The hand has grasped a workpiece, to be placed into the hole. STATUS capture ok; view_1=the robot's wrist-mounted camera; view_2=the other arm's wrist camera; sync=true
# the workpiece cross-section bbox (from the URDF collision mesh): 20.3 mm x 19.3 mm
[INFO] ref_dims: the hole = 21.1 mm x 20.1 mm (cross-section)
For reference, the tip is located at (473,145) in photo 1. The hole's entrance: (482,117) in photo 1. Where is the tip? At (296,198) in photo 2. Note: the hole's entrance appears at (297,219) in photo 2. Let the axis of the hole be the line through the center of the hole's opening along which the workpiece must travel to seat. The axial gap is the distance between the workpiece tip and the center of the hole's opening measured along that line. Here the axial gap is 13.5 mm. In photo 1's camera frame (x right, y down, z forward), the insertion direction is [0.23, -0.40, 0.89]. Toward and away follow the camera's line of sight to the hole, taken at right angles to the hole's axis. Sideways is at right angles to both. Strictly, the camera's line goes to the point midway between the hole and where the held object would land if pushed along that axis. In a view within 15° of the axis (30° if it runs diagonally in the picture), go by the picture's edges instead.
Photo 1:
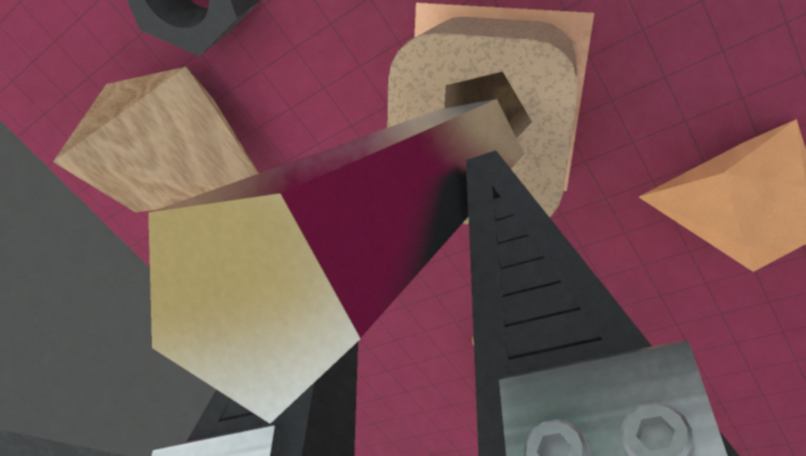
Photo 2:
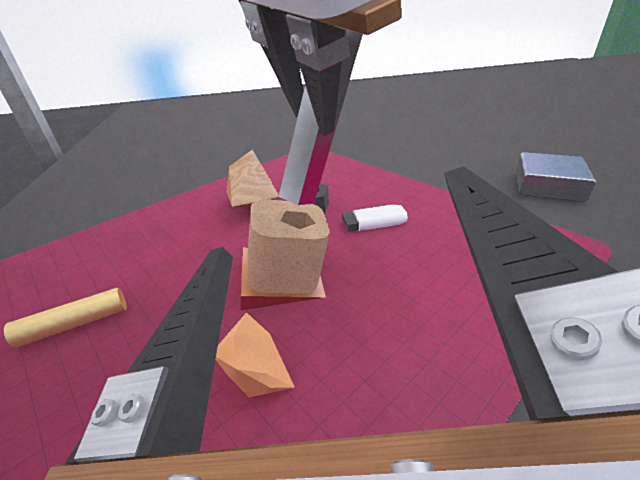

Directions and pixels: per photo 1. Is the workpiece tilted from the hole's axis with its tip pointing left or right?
right
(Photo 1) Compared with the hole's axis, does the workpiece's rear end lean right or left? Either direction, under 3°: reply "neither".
left
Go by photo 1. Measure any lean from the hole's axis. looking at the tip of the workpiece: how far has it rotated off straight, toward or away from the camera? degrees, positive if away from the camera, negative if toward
+4°
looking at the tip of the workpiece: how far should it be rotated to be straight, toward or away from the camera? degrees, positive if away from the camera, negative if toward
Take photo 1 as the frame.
-4°
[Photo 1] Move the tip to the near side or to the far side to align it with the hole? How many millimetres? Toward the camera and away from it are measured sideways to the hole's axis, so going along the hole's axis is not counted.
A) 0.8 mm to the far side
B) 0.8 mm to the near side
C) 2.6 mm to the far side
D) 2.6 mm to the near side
D
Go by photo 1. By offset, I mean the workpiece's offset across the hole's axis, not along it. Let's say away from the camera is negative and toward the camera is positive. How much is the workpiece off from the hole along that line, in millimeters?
-2.6 mm
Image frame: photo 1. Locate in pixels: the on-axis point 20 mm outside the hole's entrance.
(470,141)
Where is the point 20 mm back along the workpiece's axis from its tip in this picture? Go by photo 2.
(305,164)
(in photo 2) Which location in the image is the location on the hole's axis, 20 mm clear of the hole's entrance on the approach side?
(302,188)
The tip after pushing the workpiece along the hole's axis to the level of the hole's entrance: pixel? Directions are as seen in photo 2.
(292,218)
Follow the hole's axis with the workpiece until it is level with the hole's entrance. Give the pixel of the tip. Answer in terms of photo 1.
(481,129)
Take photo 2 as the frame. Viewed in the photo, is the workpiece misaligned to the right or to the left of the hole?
Left
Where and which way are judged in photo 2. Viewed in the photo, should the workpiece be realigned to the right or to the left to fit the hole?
Right
